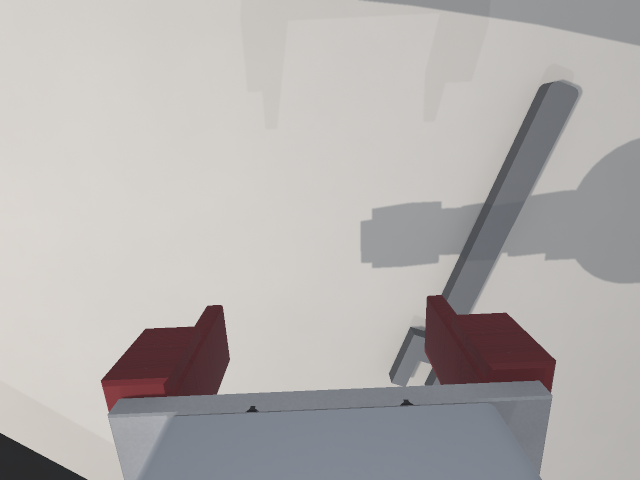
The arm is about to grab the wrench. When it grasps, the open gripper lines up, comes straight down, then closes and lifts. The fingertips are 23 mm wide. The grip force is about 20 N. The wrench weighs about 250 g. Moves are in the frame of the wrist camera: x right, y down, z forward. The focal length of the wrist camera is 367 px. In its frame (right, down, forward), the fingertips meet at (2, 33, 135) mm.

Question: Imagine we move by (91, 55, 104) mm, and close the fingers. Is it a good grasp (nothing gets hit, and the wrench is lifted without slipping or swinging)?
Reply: No.

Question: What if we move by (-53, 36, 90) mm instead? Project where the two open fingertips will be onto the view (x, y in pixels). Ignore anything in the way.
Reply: (178, 354) and (297, 348)

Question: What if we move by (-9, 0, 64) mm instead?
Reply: (239, 303) and (374, 297)

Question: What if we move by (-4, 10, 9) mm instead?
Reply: (221, 352) and (408, 344)

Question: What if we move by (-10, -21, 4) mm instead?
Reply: (202, 275) and (395, 266)

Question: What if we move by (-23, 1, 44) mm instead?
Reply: (203, 313) and (353, 306)

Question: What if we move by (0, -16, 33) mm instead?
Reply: (244, 280) and (404, 273)

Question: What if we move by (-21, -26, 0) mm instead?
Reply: (168, 261) and (367, 252)
